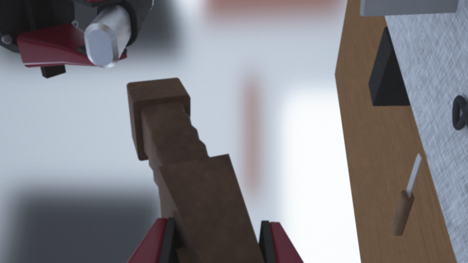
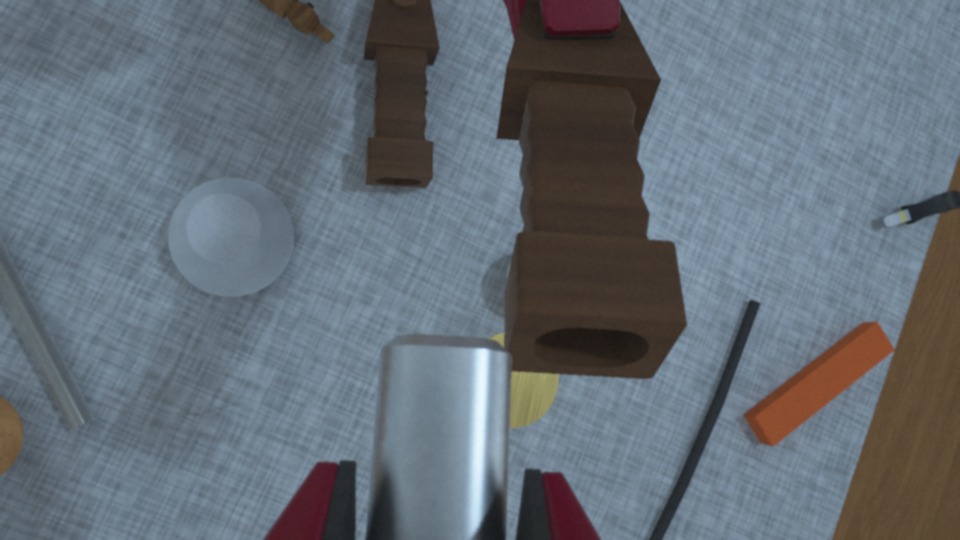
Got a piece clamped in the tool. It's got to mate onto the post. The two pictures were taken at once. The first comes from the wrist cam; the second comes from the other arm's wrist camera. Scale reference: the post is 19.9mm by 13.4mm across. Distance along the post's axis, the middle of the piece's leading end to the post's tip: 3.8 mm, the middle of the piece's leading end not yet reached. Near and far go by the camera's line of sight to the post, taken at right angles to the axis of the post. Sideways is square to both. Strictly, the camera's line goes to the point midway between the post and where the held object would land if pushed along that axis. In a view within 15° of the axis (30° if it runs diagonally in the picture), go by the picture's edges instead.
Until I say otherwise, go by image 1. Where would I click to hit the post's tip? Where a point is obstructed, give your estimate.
[100, 48]
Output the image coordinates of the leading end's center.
[155, 109]
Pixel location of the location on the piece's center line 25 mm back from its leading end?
[168, 139]
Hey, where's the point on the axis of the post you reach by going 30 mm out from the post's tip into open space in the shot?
[79, 78]
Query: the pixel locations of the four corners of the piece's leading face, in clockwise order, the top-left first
[125, 82], [179, 76], [180, 132], [132, 139]
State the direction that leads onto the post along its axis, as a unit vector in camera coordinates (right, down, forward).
[-0.07, -0.55, 0.83]
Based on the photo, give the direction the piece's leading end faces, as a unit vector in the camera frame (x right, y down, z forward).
[-0.37, -0.54, 0.76]
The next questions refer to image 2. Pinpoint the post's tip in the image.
[447, 340]
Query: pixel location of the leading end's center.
[590, 348]
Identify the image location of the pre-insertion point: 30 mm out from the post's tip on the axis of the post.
[457, 158]
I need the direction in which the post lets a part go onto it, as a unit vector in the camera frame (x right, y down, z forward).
[-0.04, 0.96, -0.27]
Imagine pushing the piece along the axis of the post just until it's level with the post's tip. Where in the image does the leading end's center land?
[590, 369]
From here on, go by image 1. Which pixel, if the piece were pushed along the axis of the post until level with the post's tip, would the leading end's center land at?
[156, 105]
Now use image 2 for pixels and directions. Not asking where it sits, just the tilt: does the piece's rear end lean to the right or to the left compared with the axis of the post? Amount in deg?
2° left
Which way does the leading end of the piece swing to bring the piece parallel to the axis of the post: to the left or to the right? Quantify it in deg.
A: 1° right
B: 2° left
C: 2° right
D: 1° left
B
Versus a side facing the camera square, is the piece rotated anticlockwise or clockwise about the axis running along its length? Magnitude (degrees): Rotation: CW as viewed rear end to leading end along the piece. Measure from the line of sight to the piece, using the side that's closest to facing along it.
14° anticlockwise
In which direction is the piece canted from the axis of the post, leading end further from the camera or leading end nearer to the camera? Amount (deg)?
18° nearer
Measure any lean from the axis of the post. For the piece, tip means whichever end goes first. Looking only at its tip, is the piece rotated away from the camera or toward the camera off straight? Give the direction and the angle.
Toward the camera, 18°
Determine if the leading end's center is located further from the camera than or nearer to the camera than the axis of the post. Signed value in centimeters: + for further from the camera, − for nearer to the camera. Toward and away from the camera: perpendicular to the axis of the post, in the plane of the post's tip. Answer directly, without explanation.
2.49
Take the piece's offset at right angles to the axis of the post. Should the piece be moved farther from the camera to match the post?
No
